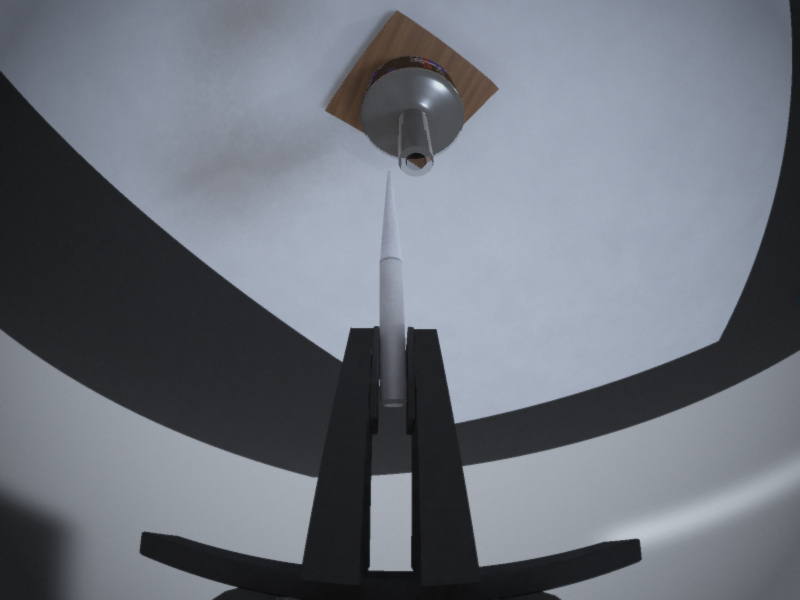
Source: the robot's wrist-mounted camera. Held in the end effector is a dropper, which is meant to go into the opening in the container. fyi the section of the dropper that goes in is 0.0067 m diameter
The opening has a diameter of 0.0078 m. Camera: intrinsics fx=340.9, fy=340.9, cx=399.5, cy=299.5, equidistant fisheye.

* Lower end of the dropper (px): [389, 171]
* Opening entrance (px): [416, 161]
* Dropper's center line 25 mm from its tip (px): [390, 221]
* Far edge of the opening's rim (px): [415, 170]
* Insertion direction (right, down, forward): [0.00, -0.78, 0.62]
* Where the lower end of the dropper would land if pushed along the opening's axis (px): [389, 168]
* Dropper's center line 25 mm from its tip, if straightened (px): [387, 210]
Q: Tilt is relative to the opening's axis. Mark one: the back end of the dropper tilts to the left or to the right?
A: right
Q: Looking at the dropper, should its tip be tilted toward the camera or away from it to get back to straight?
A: away
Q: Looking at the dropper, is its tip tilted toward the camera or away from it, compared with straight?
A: toward
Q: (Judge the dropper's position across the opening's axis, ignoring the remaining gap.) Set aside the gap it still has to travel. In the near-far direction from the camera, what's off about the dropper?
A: It's too far from the camera.
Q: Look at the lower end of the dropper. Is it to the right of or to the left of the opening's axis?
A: Left
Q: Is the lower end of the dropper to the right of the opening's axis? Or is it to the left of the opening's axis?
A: Left
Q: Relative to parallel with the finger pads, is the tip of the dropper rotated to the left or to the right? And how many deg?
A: 2.1° left
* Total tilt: 10.8°
